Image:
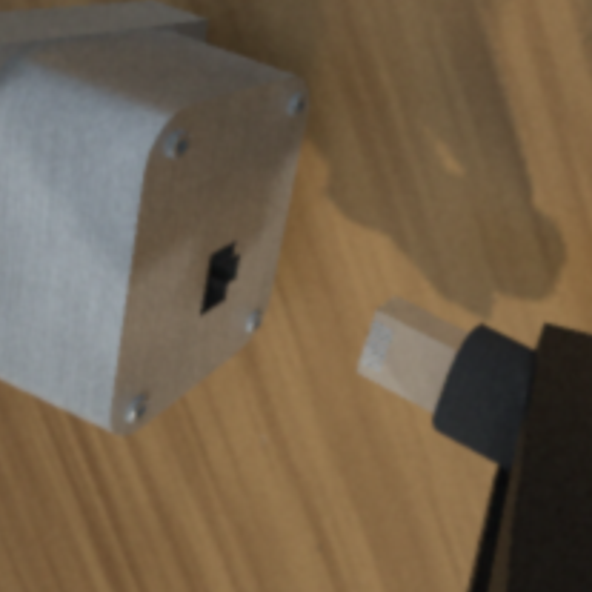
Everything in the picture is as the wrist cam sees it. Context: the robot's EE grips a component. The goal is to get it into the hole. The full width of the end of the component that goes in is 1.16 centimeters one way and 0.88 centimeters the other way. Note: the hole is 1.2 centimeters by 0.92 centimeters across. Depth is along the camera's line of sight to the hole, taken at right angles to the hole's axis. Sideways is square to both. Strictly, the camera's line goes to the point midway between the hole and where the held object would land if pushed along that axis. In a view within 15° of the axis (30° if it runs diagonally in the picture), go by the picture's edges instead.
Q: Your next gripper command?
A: Swing the component's back end 5° toward the top of the picture and 2° to the far side, pivoting on its leading end. Roll it 3° counterclockwise, as seen from its back end. Move the component 2 mm toward the bottom of the picture and 1 mm to the far side. Then guide it straight in.
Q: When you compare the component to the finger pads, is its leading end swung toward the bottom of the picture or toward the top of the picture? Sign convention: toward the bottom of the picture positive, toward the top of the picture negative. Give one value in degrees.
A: -3
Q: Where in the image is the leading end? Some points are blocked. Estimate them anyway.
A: (375, 332)
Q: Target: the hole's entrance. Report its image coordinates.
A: (218, 278)
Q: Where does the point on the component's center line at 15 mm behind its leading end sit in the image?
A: (456, 374)
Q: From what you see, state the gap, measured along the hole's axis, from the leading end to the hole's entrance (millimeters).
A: 29
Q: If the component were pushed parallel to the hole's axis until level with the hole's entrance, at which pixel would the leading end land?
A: (219, 267)
